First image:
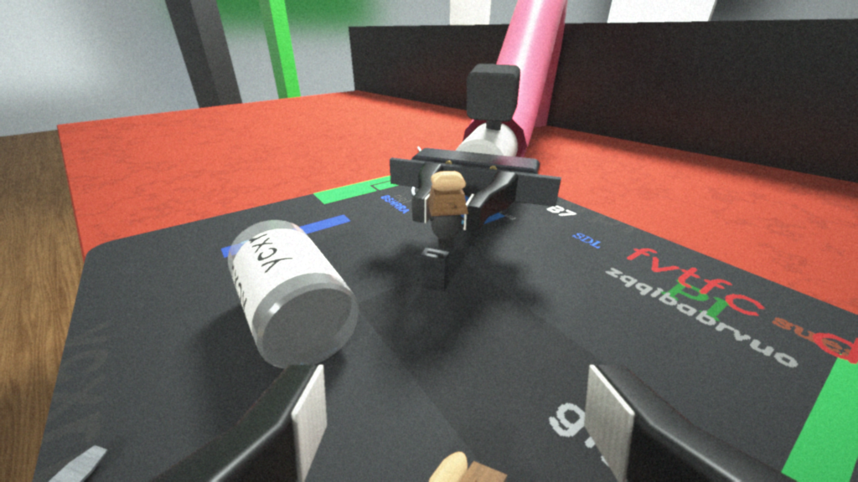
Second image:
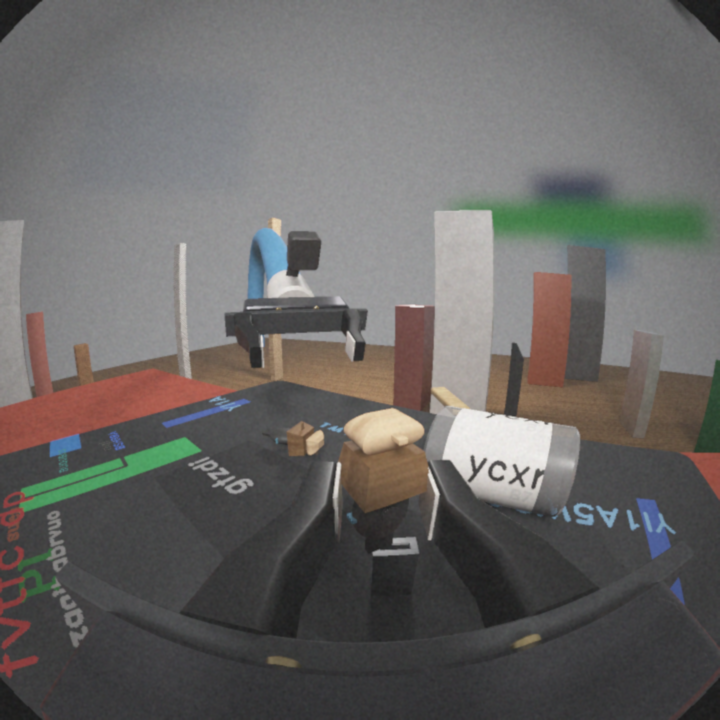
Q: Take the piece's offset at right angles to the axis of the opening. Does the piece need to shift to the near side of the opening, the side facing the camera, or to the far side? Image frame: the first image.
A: near
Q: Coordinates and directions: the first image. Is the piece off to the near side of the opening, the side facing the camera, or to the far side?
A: far
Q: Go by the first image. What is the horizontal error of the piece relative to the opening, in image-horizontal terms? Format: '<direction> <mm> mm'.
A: right 7 mm
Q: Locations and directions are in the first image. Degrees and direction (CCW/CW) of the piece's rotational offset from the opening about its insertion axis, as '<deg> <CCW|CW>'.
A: 26 CCW
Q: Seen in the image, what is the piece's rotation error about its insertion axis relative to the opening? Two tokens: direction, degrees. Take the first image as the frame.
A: anticlockwise 26
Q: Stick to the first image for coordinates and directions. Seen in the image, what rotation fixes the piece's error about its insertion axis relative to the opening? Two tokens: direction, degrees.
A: clockwise 26
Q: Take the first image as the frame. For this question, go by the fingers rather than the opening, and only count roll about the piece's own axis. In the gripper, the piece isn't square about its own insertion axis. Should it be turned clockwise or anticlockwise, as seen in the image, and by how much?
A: clockwise, 26°
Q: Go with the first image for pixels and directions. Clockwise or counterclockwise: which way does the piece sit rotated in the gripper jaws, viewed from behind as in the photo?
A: Counterclockwise
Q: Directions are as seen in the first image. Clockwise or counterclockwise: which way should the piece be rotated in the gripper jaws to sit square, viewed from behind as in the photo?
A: Clockwise
